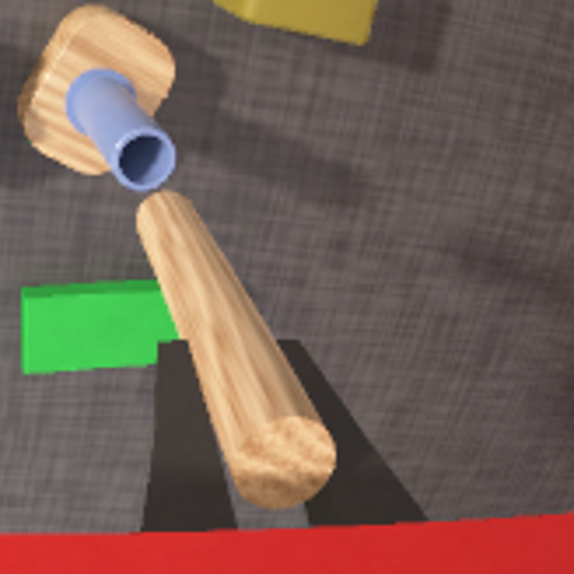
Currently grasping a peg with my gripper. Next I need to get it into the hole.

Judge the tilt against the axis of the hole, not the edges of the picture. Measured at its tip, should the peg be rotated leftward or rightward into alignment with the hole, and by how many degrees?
Leftward, 8°

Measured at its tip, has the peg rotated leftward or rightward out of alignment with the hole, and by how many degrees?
Rightward, 8°

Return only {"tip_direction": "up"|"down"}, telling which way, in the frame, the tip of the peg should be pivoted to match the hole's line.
{"tip_direction": "up"}

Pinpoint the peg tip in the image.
x=166, y=220

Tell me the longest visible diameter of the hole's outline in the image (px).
53

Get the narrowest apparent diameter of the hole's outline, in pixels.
48

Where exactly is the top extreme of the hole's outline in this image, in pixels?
x=147, y=134

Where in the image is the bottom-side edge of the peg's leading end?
x=163, y=249

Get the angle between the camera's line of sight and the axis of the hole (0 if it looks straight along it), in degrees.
26

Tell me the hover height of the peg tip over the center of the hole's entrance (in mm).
30

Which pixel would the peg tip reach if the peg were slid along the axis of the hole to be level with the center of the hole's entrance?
x=125, y=162

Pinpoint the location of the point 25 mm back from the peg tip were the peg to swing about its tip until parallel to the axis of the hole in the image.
x=208, y=283
